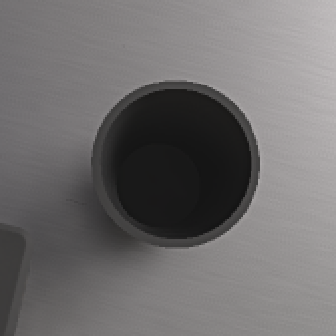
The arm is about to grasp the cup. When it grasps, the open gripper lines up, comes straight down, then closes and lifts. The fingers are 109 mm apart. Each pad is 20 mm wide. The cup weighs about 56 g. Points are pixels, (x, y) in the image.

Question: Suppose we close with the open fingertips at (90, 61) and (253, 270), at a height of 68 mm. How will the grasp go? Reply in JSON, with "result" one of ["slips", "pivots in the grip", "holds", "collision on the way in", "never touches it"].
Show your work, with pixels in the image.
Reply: Way in: clear.
The fingers overlap it by 28 mm from their tips.
Width at the pads: 64 mm
Once gripped, the pads press on it head-on.
Weight: about 56 g
Center of mass: (165, 176), 3 mm horizontally from the middle of where it's gripped
The pads can hold that.
Answer: {"result": "holds"}
